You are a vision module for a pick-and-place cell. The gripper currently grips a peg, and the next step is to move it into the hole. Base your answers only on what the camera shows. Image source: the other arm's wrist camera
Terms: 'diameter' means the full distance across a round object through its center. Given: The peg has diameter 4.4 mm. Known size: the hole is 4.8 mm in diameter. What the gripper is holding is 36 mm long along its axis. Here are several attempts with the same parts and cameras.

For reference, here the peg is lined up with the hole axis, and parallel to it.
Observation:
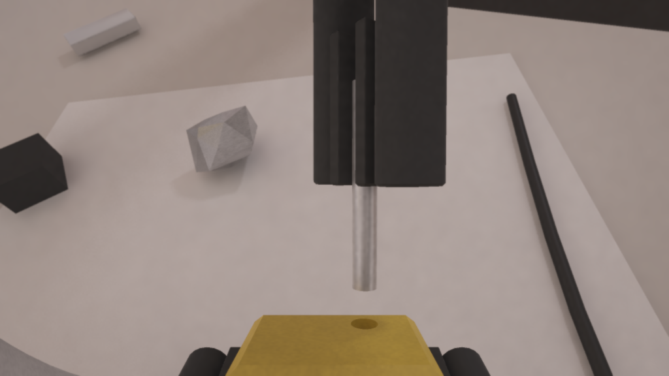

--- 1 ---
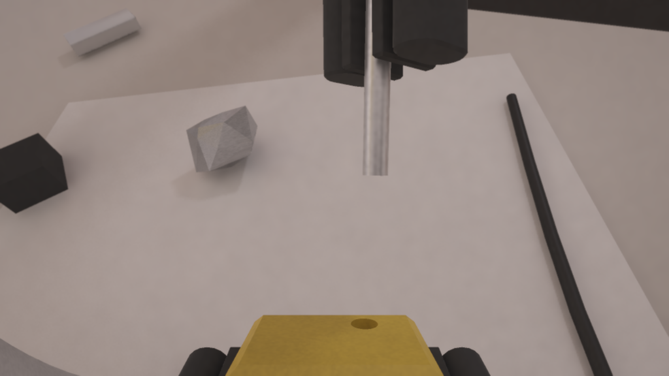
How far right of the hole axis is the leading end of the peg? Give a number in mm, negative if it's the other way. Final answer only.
2
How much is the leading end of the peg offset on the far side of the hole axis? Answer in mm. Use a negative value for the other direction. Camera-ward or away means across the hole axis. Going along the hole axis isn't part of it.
-1
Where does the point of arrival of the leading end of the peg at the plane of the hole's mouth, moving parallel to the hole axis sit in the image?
(374, 326)

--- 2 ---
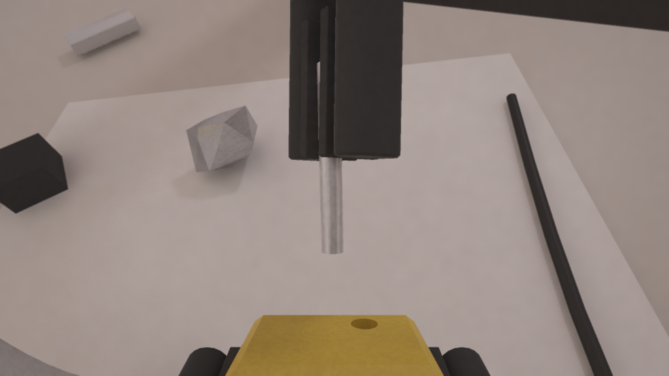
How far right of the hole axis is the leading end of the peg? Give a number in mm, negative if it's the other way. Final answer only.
-6
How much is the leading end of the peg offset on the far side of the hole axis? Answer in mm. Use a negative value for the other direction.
7
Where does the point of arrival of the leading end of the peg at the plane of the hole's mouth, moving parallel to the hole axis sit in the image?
(332, 309)

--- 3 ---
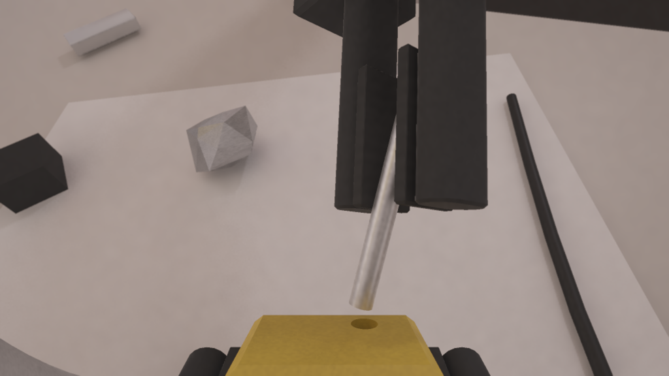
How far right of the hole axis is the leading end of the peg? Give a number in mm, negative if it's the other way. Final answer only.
-1
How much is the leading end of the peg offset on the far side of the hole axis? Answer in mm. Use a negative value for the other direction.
1
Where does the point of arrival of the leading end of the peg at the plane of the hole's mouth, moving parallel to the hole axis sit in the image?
(360, 321)

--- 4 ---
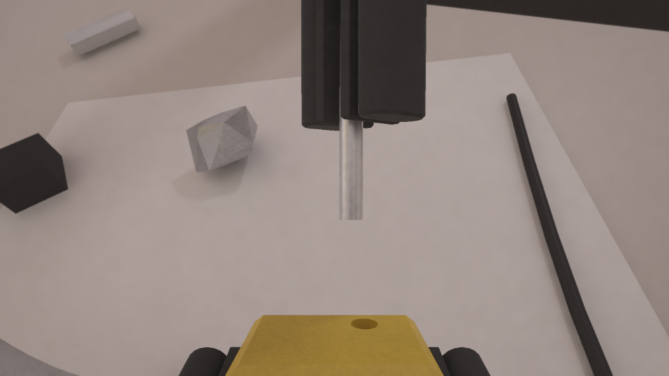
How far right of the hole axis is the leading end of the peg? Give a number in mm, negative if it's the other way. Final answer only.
-2
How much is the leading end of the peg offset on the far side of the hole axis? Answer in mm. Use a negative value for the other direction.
3
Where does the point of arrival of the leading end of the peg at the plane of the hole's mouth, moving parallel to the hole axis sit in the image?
(350, 317)

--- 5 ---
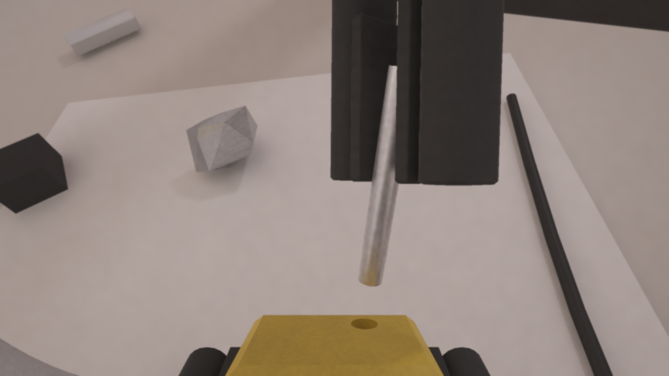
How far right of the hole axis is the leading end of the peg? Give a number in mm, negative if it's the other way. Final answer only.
1
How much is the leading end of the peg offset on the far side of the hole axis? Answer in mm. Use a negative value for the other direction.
0
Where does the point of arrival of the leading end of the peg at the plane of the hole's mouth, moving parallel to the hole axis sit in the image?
(369, 323)

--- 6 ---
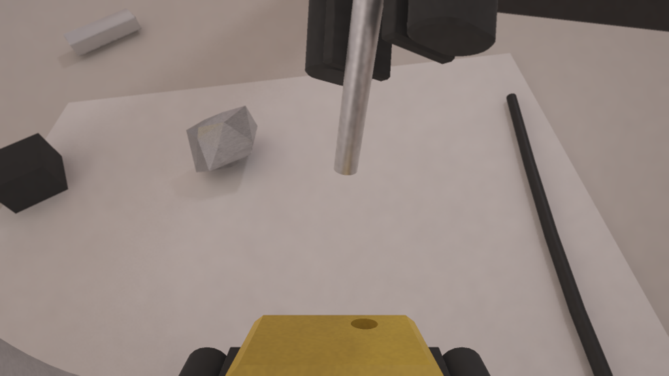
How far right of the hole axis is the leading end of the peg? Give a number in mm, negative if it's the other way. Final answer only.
-3
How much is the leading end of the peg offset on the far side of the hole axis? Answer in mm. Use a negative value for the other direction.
3
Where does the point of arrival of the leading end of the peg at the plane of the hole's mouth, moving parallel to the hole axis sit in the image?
(345, 317)

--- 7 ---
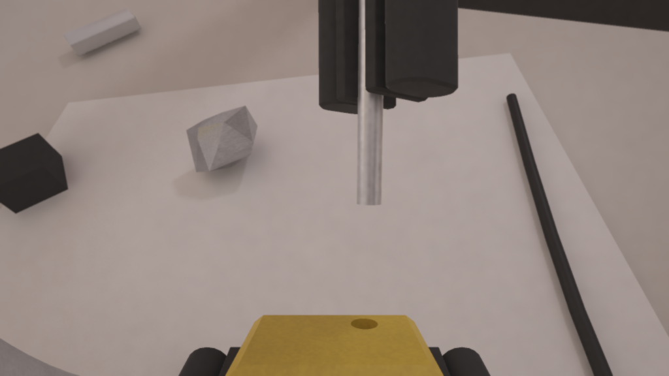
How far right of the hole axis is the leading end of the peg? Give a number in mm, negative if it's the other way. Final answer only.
1
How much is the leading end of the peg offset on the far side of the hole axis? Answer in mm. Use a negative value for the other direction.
1
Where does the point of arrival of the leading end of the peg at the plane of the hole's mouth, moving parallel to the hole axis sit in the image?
(368, 322)
